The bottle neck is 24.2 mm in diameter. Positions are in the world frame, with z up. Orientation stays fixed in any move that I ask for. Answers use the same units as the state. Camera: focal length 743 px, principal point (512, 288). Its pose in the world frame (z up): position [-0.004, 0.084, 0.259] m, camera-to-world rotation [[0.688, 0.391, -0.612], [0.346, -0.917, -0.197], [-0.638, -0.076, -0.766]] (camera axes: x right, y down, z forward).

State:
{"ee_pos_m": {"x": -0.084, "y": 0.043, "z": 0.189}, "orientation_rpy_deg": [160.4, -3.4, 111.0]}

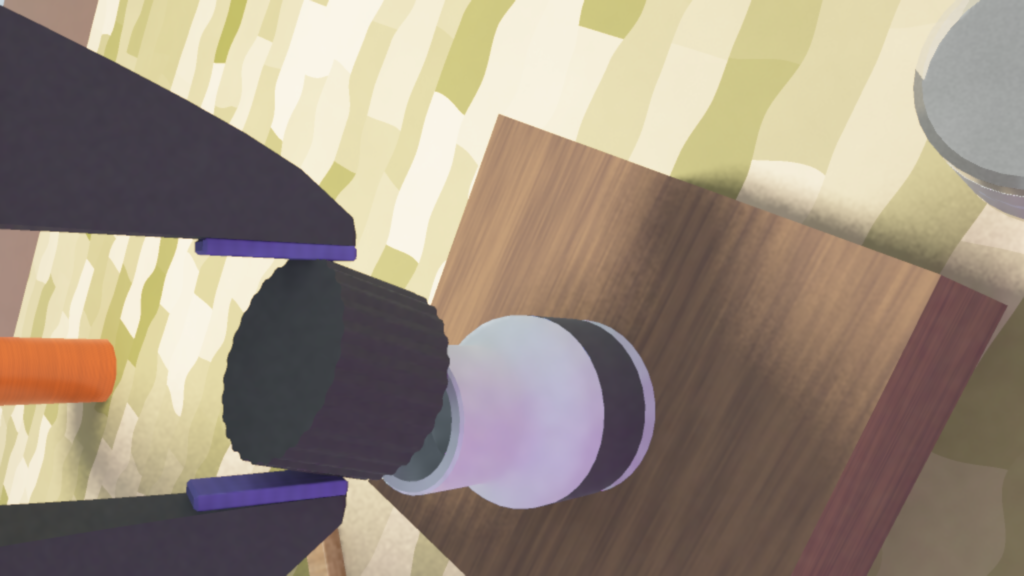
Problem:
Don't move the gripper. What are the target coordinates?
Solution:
{"x": -0.084, "y": 0.043, "z": 0.189}
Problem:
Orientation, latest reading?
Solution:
[160.4, -3.4, 111.0]
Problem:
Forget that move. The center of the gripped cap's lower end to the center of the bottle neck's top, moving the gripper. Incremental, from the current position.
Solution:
{"x": 0.002, "y": -0.005, "z": -0.006}
